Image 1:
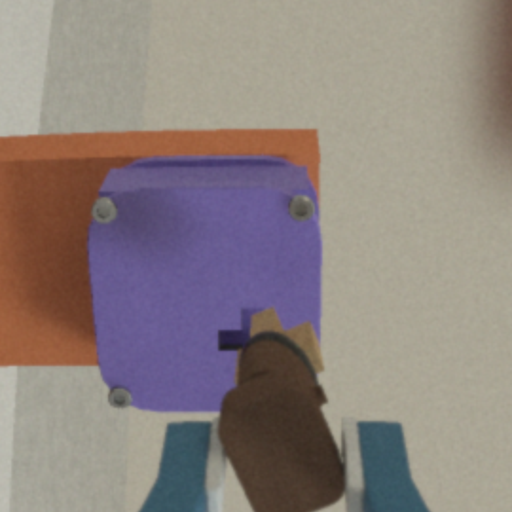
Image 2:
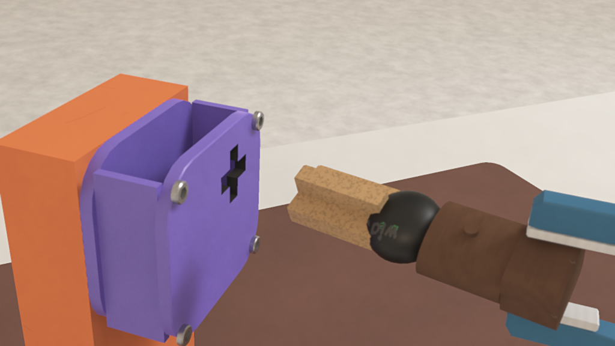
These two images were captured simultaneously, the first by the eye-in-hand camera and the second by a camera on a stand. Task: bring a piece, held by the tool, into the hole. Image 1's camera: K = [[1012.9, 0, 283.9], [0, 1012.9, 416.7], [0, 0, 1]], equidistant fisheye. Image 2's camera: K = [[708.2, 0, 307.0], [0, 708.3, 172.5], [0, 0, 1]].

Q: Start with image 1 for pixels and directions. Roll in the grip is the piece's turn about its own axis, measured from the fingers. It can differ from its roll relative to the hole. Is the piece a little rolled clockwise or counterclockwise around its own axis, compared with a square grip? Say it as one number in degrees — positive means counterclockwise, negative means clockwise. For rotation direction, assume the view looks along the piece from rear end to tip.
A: +23
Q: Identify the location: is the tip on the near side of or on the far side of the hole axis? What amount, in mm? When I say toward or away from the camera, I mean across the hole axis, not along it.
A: 13.5 mm to the near side
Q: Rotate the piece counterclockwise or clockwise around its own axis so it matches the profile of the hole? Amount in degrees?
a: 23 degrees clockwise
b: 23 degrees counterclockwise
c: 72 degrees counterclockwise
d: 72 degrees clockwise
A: a
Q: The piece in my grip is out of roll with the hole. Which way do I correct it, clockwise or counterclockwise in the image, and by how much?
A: Clockwise, by 23°.
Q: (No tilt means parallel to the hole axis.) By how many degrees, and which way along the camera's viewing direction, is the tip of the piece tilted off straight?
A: 13° away from the camera
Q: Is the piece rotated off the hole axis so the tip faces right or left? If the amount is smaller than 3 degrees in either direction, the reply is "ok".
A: ok
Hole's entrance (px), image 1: [254, 340]
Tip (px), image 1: [278, 345]
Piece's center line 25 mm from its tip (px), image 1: [279, 373]
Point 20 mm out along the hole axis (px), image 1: [251, 376]
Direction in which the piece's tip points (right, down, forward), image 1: [-0.01, -0.31, 0.95]
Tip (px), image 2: [304, 191]
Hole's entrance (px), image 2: [233, 173]
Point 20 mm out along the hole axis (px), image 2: [291, 186]
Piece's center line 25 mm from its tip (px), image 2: [379, 217]
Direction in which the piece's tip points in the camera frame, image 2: [-0.84, -0.28, 0.46]
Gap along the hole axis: 28.6 mm
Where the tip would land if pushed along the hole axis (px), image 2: [216, 172]
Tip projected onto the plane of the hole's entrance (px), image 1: [278, 295]
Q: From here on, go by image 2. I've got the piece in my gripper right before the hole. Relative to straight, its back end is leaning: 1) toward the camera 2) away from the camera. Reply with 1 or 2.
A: 1
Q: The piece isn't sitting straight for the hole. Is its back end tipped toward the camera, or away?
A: Toward
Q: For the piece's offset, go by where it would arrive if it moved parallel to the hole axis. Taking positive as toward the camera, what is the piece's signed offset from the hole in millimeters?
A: +14.8 mm
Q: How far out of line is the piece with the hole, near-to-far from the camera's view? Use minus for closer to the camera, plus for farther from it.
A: -14.8 mm
